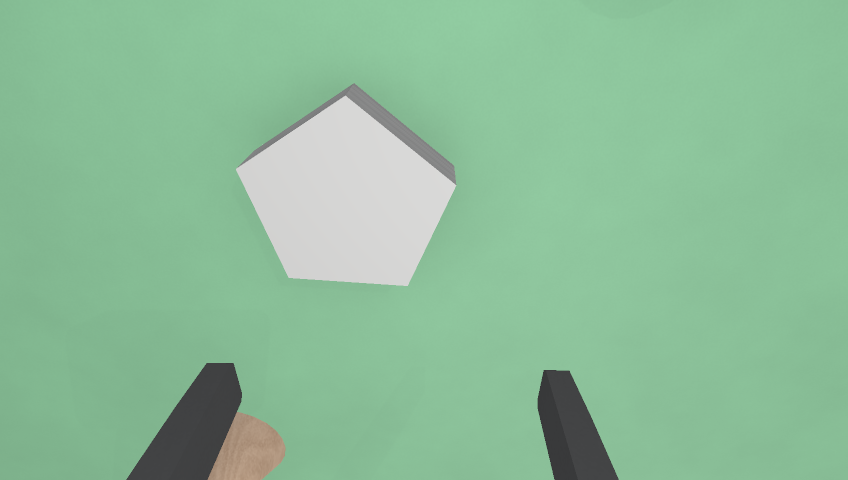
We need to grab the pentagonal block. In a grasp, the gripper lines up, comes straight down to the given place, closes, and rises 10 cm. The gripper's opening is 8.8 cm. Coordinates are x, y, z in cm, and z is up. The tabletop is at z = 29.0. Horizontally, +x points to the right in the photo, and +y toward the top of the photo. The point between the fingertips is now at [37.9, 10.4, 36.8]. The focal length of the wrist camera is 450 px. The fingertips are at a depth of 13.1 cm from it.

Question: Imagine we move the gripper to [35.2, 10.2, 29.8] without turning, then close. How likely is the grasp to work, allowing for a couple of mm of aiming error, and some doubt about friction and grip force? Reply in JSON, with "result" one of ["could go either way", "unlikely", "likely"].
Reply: {"result": "likely"}

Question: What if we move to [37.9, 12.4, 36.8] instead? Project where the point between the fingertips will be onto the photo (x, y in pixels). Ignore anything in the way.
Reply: [386, 331]

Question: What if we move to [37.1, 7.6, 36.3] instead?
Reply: [369, 429]
